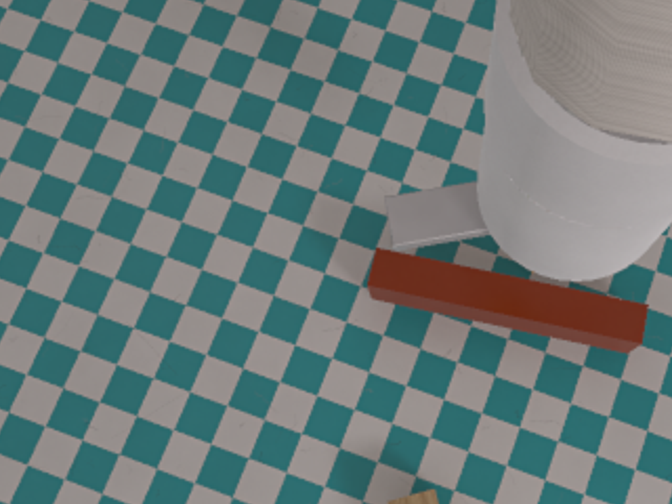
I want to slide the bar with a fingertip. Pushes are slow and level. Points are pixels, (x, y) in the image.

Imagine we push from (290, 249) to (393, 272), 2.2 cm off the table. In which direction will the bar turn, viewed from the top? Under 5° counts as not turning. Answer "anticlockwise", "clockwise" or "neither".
neither
